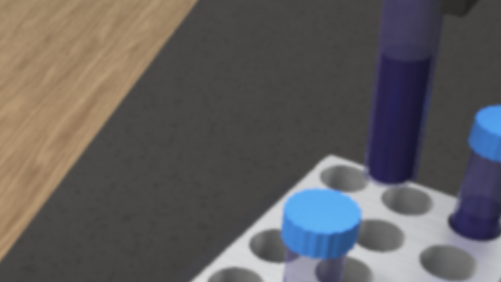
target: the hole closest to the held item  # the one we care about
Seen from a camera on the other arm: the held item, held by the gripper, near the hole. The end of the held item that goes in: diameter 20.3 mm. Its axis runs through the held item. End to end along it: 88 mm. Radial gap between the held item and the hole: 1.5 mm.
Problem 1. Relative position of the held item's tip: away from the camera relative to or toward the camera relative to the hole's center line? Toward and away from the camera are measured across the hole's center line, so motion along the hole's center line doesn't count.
toward
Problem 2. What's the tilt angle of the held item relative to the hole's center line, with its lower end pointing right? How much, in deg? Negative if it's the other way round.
4
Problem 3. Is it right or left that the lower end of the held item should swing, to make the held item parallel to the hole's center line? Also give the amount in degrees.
4° left
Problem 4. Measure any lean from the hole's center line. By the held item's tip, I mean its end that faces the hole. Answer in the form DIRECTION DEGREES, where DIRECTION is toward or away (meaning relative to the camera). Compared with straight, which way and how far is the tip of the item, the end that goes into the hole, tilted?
toward 4
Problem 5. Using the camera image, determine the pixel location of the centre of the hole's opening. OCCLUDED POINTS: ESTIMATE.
(377, 235)
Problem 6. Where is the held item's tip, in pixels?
(389, 176)
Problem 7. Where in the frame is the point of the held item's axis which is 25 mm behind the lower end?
(398, 116)
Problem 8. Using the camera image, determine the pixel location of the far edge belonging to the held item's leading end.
(392, 166)
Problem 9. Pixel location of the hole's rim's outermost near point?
(373, 251)
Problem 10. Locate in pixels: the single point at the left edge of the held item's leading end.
(366, 174)
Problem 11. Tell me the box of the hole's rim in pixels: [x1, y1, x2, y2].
[349, 218, 405, 252]
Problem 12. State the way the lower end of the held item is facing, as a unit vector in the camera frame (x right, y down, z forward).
[0.05, 0.78, 0.62]
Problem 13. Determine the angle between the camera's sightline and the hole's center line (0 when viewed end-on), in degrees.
54
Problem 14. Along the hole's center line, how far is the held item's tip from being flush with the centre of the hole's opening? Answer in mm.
29.9 mm
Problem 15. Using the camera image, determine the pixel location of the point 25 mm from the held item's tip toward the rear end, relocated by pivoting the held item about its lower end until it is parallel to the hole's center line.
(402, 119)
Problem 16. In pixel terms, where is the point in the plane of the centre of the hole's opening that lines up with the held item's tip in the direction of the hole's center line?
(376, 237)
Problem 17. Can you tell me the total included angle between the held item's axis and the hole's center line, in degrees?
6
